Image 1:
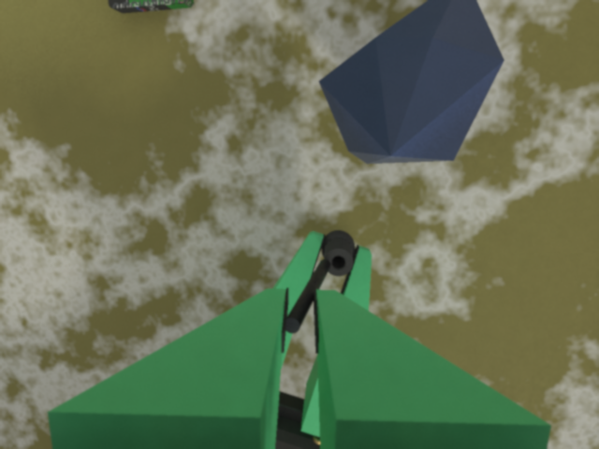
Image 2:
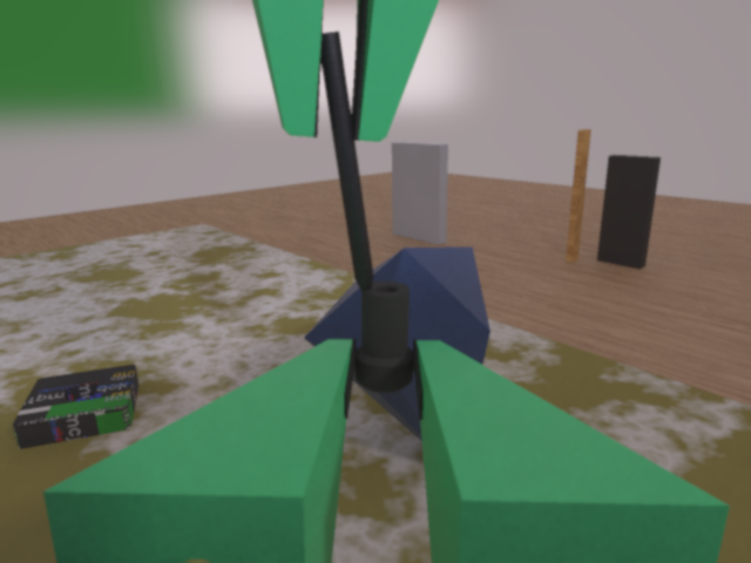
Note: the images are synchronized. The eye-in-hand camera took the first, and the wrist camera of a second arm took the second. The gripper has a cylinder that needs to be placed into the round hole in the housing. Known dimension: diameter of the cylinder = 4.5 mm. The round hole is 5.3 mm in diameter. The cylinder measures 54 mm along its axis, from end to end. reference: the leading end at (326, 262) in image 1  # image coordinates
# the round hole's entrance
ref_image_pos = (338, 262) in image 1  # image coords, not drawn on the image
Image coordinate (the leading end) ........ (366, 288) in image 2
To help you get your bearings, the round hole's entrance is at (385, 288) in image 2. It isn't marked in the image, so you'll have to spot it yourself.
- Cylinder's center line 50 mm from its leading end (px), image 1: (295, 319)
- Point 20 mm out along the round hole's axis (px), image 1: (338, 281)
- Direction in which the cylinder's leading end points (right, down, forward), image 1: [0.23, -0.23, 0.95]
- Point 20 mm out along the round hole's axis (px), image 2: (387, 202)
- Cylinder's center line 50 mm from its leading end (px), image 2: (331, 54)
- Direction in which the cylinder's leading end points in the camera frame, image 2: [0.13, 0.93, 0.34]
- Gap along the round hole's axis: 0.3 mm
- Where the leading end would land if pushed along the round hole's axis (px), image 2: (366, 290)
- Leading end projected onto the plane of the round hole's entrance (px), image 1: (326, 262)
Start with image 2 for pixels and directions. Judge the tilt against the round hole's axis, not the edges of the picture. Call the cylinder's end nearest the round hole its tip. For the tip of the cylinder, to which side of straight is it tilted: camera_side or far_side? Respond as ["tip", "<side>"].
["tip", "far_side"]
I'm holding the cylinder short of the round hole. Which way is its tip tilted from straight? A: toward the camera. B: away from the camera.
B
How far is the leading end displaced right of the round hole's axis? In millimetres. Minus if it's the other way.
-4.5
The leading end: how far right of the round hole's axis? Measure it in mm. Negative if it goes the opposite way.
-4.5
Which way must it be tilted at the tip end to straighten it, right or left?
left
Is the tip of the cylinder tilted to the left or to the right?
The tip is tilted to the right.
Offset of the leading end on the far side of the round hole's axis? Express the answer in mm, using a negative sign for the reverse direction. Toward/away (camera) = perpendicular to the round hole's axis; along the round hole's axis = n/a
-1.3
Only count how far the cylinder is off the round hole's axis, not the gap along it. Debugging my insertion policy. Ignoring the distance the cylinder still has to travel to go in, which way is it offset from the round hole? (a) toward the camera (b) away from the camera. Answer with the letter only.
a
